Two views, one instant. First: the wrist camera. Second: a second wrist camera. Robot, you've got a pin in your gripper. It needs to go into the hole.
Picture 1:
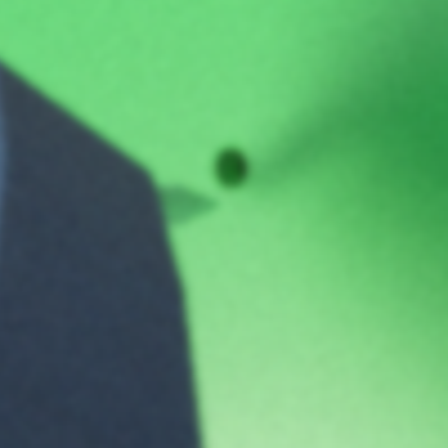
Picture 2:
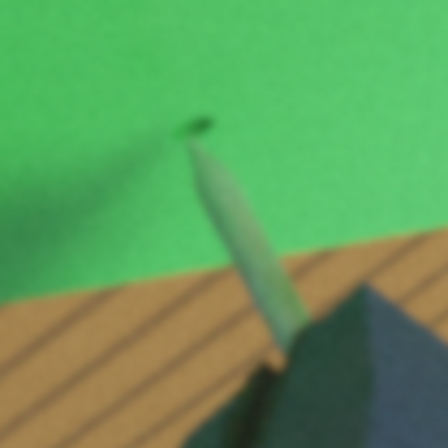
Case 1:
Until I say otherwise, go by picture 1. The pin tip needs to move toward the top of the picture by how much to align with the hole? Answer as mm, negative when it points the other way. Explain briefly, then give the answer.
Leading end at [219, 204], hole at [230, 167]
Gap along the axis ≈ 1.4 mm
Pushed straight in, it lands at [230, 203]
Its miss has a component of 35.0 px toward the bottom of the picture
Scale that way ≈ 15.14 px/mm
Offset = 35.0 / 15.14 = 2.3 mm
So: +2.3
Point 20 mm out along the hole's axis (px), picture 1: [42, 188]
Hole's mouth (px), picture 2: [192, 129]
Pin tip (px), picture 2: [188, 136]
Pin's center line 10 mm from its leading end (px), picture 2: [257, 263]
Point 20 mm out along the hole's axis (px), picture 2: [297, 396]
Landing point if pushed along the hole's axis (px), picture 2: [181, 118]
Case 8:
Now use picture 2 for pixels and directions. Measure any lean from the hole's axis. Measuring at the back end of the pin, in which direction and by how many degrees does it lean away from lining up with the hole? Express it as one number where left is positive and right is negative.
-6°
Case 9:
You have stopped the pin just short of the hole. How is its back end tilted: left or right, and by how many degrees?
Right, 6°
